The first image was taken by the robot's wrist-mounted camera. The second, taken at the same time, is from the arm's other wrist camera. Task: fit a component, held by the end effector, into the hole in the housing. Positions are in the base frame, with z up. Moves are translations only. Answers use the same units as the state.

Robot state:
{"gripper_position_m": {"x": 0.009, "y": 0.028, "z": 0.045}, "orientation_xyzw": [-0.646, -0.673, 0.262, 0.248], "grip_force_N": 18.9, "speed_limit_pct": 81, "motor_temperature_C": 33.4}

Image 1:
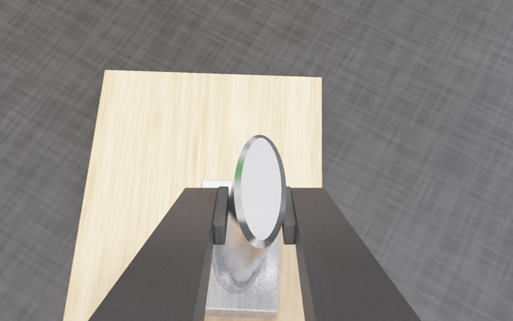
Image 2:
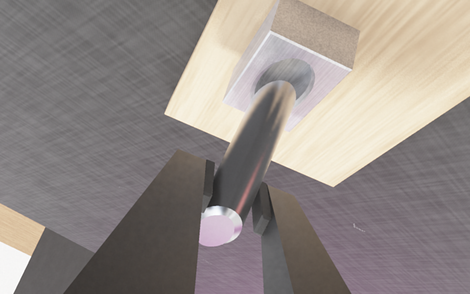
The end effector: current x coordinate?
0.009 m
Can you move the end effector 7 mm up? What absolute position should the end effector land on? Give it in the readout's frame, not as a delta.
{"x": 0.009, "y": 0.028, "z": 0.052}
